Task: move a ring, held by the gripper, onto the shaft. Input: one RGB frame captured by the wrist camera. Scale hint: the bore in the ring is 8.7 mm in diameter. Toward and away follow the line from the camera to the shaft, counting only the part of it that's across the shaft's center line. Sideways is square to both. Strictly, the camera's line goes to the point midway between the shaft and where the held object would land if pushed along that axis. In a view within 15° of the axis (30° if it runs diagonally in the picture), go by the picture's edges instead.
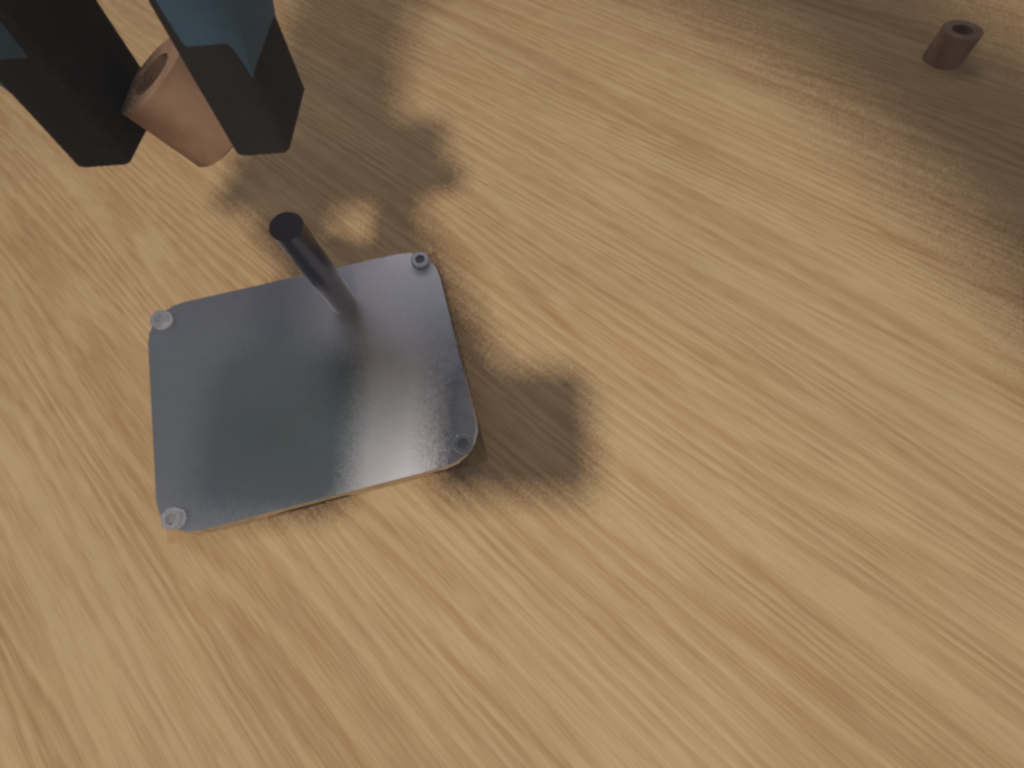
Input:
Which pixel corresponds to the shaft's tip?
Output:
(286, 226)
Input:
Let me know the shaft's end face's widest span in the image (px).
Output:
35
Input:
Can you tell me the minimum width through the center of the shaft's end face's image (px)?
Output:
29
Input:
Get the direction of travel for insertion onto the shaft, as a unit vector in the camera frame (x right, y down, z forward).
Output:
[0.00, 0.28, 0.96]
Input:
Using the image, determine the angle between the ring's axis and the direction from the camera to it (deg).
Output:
72.9
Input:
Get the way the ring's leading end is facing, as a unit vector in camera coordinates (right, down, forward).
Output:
[0.46, 0.32, 0.83]
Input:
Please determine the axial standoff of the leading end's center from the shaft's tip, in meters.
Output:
0.0229
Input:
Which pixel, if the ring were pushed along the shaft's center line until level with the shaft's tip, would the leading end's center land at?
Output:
(279, 207)
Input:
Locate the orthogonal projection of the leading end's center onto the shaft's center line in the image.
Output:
(230, 153)
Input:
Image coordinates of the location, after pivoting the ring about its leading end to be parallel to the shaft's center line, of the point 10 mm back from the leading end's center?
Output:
(189, 85)
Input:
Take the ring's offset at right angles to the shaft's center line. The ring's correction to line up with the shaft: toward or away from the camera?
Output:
Toward
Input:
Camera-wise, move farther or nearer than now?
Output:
Nearer
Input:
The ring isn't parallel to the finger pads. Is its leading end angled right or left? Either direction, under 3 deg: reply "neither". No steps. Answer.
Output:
Right
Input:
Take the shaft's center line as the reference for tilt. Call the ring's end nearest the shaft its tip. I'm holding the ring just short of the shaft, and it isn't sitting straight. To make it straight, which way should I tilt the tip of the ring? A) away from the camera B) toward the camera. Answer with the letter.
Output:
A
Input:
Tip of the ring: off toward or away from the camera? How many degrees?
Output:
Toward, 21.4°
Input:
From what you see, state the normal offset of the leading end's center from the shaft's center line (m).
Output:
0.0055
